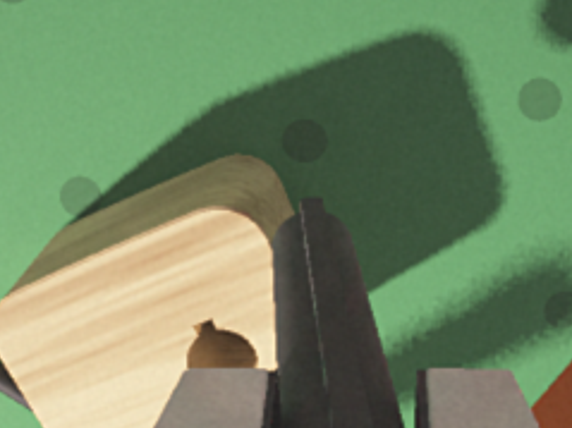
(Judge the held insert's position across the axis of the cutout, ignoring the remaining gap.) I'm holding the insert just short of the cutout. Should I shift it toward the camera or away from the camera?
I should shift it away from the camera.
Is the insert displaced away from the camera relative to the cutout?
No
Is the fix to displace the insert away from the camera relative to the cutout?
Yes
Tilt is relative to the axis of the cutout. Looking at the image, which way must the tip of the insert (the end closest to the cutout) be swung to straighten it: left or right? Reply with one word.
right
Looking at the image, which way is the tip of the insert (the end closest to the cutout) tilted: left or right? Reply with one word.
left
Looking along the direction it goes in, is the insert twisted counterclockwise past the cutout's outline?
No.
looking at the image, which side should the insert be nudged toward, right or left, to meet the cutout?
left
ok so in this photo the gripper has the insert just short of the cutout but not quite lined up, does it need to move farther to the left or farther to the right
farther to the left
